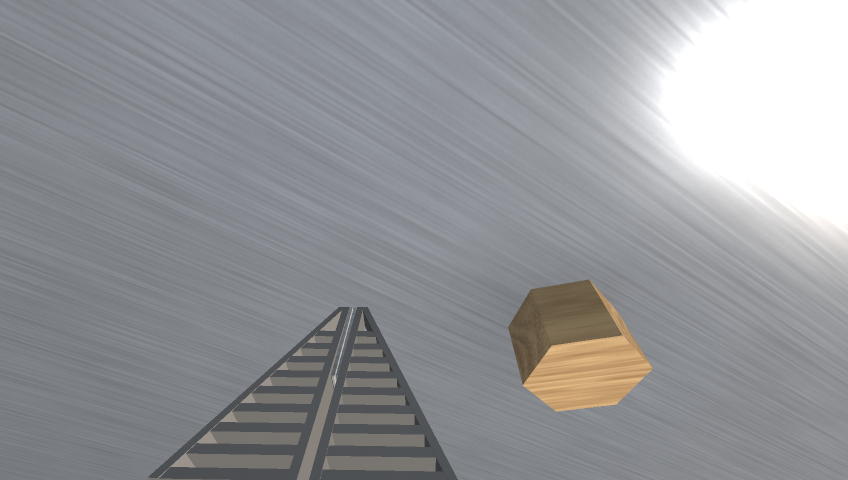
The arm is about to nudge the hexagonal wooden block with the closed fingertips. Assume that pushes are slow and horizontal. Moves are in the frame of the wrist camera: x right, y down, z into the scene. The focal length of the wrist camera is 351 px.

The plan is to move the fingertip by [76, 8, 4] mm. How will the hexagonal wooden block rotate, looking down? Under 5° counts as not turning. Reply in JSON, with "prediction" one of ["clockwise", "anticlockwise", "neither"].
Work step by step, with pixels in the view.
The push goes from [354, 314] to [589, 336].
In the view, it goes mostly right.
The center of mass is at [572, 345]. Projected to the push's height, it's at [580, 364].
The push's line passes above the center of mass.
Pushing right, above the center of mass, turns it clockwise.
Answer: {"prediction": "clockwise"}
